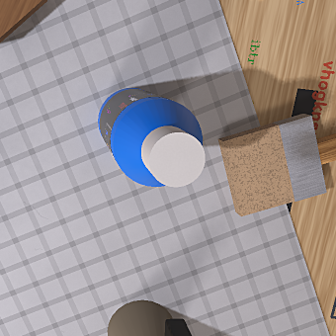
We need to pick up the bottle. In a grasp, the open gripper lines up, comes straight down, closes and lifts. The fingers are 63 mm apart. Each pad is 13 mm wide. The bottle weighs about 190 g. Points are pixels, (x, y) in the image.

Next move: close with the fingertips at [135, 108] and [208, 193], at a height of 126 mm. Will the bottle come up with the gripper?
Yes
